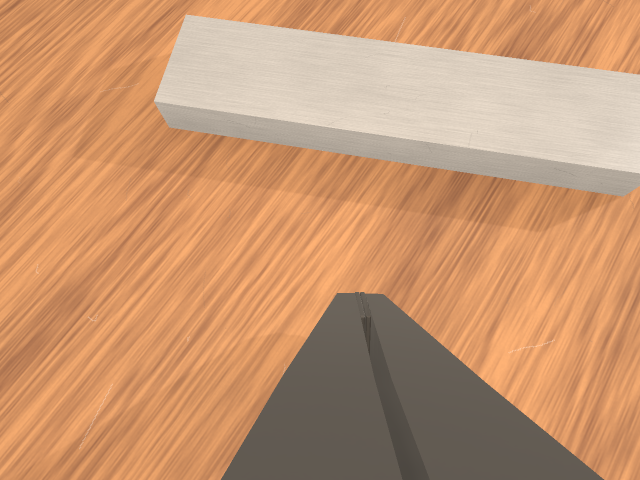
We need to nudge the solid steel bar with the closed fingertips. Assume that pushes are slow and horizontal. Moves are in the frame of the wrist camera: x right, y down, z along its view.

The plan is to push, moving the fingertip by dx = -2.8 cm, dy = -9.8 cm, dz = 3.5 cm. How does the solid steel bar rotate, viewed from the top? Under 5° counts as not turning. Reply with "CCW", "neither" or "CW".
CW
